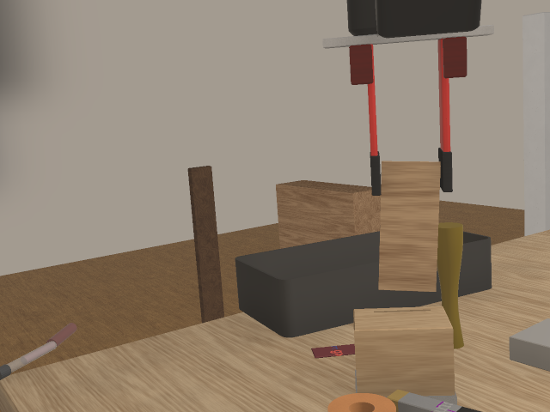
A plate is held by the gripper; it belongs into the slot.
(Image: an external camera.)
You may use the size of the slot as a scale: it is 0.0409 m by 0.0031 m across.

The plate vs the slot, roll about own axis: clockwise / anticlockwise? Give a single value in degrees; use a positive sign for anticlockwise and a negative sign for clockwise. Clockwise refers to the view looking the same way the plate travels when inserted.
-2
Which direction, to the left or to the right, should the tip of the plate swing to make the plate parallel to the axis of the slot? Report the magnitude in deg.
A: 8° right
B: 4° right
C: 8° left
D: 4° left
B
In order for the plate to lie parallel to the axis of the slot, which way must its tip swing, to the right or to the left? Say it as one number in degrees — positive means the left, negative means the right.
-4
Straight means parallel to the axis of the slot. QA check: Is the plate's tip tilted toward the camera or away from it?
The tip is tilted 2° toward the camera.
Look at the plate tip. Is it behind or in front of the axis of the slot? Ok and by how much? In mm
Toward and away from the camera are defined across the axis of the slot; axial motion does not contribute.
Hard to tell from this view: probably between 15.0 mm in front and 5.0 mm in front. I'd look again from closer, or from another side.
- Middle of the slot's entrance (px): [401, 311]
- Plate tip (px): [406, 290]
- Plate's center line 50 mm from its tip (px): [409, 222]
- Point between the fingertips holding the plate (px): [410, 190]
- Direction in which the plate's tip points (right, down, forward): [0.00, 0.99, 0.14]
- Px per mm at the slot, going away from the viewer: 0.4
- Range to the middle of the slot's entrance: 49.6 cm
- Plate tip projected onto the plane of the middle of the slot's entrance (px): [407, 313]
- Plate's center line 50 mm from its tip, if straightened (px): [404, 222]
